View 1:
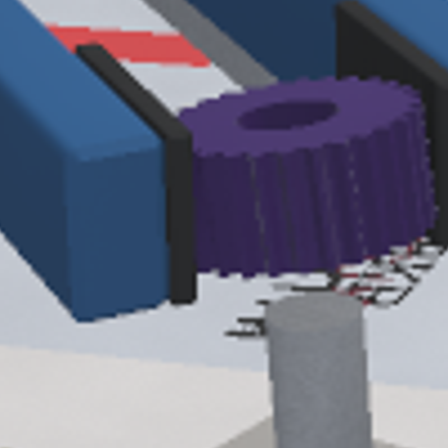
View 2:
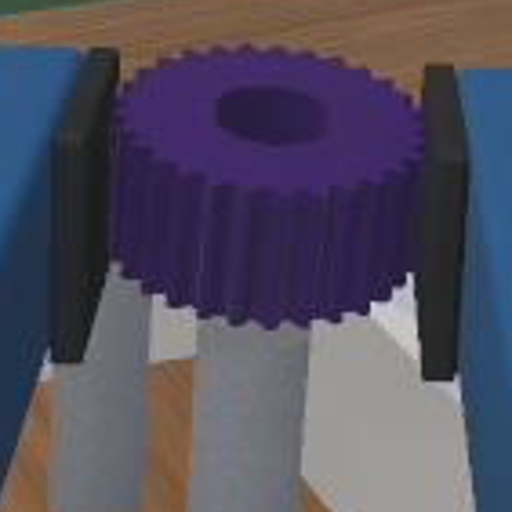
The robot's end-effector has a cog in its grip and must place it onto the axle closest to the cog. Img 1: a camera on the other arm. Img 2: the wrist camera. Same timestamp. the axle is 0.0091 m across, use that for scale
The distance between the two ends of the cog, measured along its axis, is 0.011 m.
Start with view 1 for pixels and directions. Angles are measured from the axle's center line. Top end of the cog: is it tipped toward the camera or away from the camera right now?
away
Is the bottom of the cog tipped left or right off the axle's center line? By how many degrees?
Right, 3.7°
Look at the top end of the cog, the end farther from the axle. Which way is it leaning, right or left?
Left
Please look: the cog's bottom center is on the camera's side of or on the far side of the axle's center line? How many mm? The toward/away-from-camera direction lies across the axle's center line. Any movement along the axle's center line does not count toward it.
Far side, 0.7 mm
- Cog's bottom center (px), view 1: [305, 232]
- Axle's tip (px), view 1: [313, 310]
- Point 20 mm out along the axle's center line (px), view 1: [297, 107]
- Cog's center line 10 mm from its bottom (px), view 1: [289, 128]
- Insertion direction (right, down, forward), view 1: [0.02, 0.92, 0.38]
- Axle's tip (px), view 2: [254, 325]
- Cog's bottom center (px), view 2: [259, 242]
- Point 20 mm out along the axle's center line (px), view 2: [270, 91]
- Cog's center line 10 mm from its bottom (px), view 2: [271, 129]
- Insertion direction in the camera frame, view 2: [-0.07, 0.94, 0.32]
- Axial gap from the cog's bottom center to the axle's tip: 7.6 mm
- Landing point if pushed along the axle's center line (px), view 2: [253, 329]
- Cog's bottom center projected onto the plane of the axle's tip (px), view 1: [311, 307]
